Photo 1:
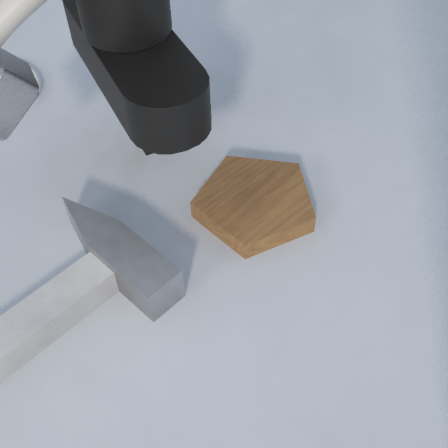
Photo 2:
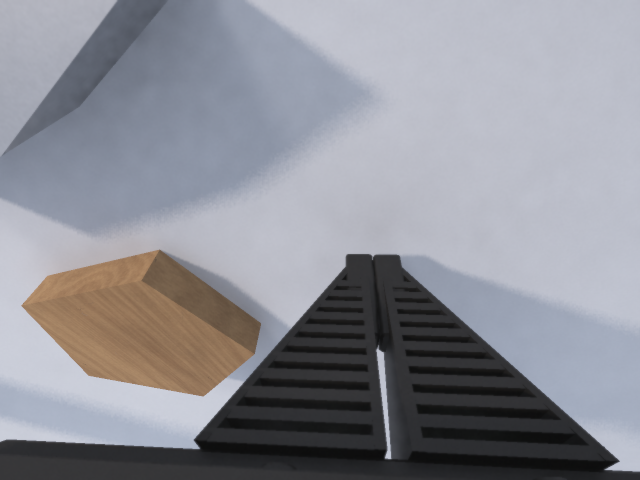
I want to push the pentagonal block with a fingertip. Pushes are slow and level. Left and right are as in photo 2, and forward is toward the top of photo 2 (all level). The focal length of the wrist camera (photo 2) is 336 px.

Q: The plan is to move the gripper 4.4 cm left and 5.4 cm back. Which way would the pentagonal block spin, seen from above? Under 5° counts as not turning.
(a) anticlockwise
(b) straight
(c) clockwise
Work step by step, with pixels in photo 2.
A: The push goes from [371, 262] to [247, 353].
In photo 2, it goes mostly left.
The center of mass is at [153, 333].
The push's line passes below the center of mass.
Pushing left, below the center of mass, turns it clockwise.
Answer: c

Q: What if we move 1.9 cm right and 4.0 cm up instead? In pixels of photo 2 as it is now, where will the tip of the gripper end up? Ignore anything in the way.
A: [483, 414]
